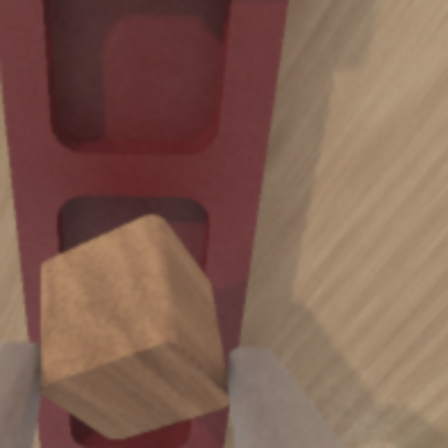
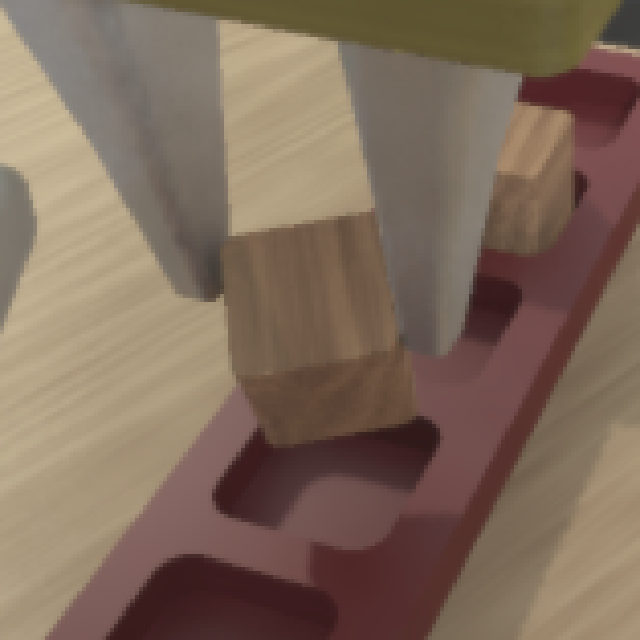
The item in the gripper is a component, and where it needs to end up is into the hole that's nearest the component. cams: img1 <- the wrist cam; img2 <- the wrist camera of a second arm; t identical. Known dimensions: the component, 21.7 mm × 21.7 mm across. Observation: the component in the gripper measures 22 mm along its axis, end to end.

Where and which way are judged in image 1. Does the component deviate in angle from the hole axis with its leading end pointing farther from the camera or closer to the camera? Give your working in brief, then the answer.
Leading end at (128, 277)
20 mm back along its center line: (137, 383)
If it were straight, that would be at (125, 350)
The difference has a component of 38.3 px farther from the camera
At about 5.54 px/mm, that's 38.3 / 5.54 = 6.9 mm
Its rear end leans asin(6.9 / 20) = 20° that way, so its leading end points closer to the camera
Answer: Closer
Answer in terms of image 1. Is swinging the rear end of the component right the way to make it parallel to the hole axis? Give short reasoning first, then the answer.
Leading end at (128, 277)
20 mm back along its center line: (137, 383)
If it were straight, that would be at (125, 350)
The difference has a component of 13.9 px right
At about 7.0 px/mm, that's 13.9 / 7.0 = 2.0 mm
Its rear end leans asin(2.0 / 20) = 6° that way, so its leading end points left
Answer: No
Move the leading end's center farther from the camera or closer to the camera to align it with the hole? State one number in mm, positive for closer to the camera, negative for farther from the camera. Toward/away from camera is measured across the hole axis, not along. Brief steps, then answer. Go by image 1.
Image 1: leading end at (128, 277), hole at (132, 266)
Image 2: leading end at (335, 367), hole at (329, 464)
Let g be the gap along the axis, d the offset away from image 1's camera, and s the offset to the right in image 1
s ≈ -0.6 mm
In image 1 it looks 1.8 mm out along the axis: 0.48 g + 0.88 d = 1.8
In image 2 it looks 13.5 mm out along the axis: 0.7 g - 0.6 d - 0.39 s = 13.5
Solving: g = 14.1 mm, d = -5.7 mm
Answer: -5.7
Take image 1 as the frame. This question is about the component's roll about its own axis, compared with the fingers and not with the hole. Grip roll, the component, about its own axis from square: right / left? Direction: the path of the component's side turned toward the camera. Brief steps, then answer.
Across its leading end, its midline runs from (73, 300) to (188, 252)
Square in the fingers, that would run from (62, 280) to (194, 274)
So it's rolled about 29° left
Answer: Left
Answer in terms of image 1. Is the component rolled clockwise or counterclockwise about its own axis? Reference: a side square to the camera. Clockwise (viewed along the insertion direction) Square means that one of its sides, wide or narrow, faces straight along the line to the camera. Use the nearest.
Counterclockwise
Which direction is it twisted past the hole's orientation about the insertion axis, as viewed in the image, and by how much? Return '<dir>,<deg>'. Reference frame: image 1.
counterclockwise,30
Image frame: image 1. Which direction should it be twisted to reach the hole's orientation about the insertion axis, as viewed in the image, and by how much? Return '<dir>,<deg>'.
clockwise,30
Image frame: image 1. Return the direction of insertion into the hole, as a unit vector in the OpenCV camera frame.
[0.02, -0.61, 0.79]
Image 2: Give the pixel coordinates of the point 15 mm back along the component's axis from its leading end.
(317, 318)
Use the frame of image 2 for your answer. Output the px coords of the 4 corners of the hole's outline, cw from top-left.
(289, 382), (452, 423), (374, 558), (198, 508)
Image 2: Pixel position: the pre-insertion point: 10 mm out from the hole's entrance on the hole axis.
(322, 415)
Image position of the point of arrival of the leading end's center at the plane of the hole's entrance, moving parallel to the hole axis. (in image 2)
(344, 437)
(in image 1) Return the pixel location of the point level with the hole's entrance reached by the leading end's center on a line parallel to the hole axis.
(130, 238)
